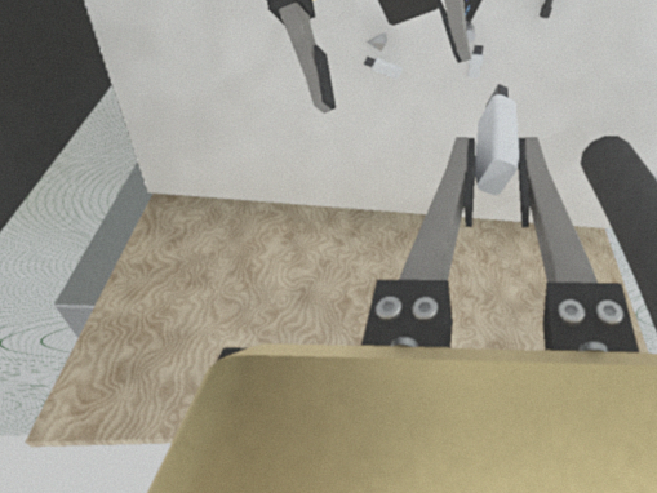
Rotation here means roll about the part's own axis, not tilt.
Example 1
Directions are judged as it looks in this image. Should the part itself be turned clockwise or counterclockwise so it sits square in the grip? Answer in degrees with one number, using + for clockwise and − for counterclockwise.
-27
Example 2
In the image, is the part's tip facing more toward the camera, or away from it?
Away
